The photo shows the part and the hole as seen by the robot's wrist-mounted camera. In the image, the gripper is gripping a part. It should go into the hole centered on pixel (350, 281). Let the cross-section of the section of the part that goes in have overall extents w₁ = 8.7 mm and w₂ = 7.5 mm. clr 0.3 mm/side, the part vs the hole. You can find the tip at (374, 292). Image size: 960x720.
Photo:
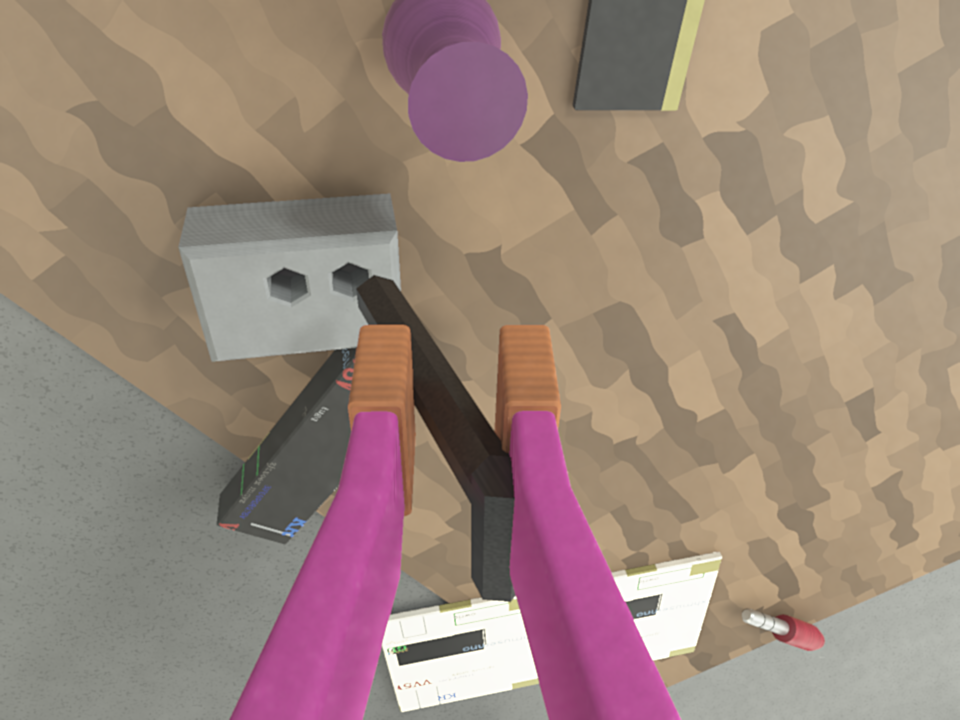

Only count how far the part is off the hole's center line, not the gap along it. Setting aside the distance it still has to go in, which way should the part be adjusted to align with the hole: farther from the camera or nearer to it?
Farther
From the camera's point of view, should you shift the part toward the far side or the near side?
The far side
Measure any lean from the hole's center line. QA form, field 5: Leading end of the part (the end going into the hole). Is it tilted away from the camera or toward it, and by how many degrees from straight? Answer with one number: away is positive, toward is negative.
2°
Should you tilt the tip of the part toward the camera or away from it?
toward
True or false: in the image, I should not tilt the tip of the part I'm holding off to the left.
True
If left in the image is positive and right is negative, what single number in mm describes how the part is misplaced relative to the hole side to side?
-4.6 mm
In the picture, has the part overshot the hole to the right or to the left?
It has overshot to the right.
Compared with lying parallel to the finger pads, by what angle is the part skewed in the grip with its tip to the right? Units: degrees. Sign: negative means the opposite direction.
-23
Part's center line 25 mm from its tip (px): (420, 366)
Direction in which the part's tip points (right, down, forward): [-0.42, -0.57, 0.70]
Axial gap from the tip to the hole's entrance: 15.4 mm
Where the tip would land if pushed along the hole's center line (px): (369, 250)
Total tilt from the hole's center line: 14 degrees
